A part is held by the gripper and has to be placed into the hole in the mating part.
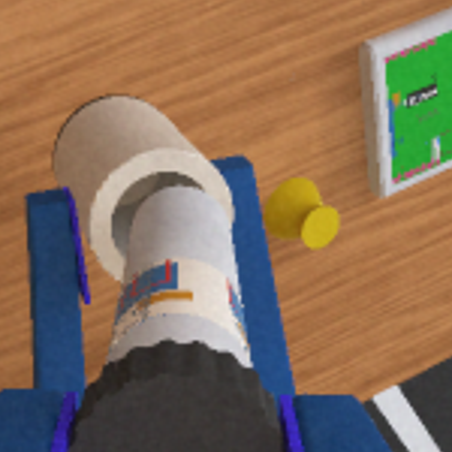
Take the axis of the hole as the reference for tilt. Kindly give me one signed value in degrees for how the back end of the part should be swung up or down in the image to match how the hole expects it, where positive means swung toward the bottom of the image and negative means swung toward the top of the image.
+6°

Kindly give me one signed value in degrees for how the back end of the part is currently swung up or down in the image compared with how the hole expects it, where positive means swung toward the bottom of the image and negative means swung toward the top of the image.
-6°

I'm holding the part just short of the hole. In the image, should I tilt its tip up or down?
Up

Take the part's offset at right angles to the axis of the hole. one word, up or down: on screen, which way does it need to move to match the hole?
down

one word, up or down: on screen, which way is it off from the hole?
up

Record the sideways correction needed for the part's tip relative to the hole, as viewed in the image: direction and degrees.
Left, 16°
